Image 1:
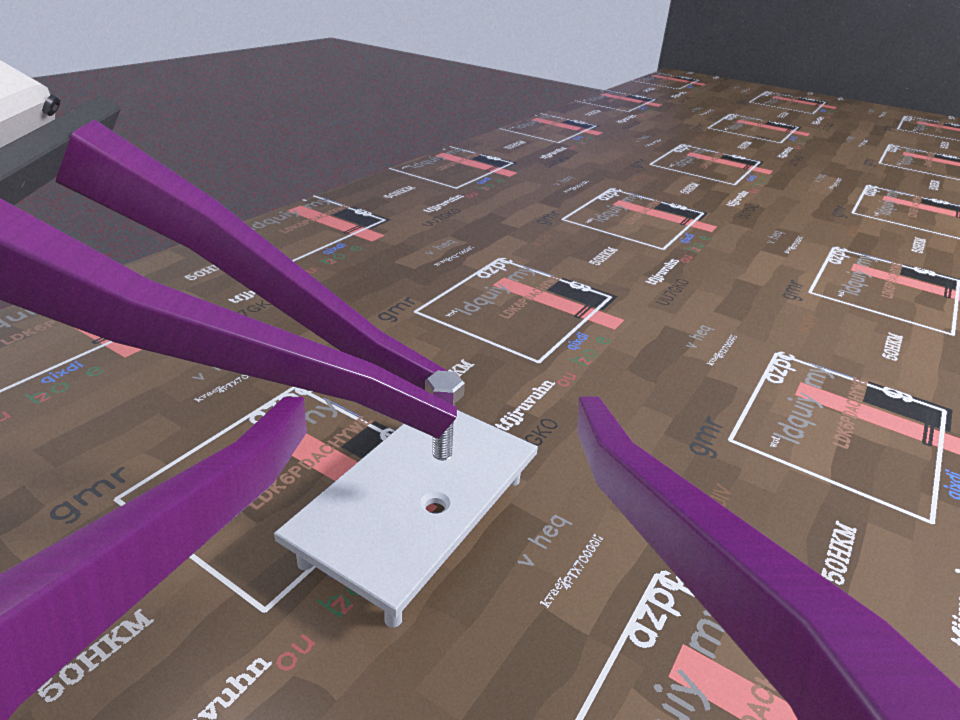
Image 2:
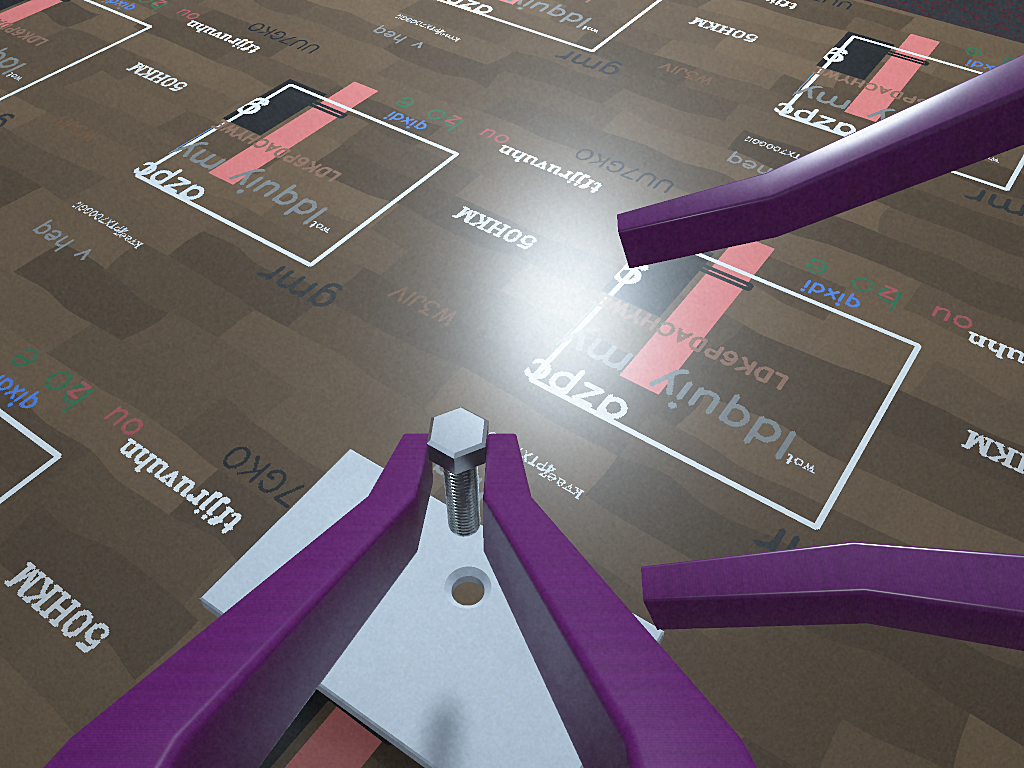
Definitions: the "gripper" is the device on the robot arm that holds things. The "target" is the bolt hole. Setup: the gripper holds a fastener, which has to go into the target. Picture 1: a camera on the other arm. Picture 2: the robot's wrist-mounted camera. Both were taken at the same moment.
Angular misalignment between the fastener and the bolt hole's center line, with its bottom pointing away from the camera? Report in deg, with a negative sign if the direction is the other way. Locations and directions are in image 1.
0

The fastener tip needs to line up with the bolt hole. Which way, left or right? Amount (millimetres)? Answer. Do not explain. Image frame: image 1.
Left, 2 mm

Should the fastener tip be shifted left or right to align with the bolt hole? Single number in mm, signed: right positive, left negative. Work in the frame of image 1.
-2

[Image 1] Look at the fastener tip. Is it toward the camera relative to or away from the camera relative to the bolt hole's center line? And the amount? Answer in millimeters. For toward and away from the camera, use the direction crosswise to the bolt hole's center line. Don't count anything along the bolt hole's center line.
0 mm
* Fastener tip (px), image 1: (442, 454)
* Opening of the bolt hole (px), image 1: (435, 502)
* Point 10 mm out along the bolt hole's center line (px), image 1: (436, 479)
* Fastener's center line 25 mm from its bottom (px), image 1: (444, 386)
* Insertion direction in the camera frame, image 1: [-0.06, 0.82, 0.56]
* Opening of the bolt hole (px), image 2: (467, 587)
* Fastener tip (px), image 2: (464, 523)
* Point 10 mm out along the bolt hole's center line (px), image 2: (465, 560)
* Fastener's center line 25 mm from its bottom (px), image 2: (458, 438)
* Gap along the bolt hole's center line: 20 mm
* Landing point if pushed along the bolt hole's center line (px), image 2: (468, 579)
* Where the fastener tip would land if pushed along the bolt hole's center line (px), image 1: (440, 502)

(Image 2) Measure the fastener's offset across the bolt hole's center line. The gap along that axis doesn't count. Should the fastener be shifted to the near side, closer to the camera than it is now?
Yes

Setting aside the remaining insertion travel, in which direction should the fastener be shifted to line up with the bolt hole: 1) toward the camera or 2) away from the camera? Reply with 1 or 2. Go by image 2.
1

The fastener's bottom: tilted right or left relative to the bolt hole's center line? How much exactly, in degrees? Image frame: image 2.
0 degrees

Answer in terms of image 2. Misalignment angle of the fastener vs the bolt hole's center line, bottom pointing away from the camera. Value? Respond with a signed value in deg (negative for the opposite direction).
0
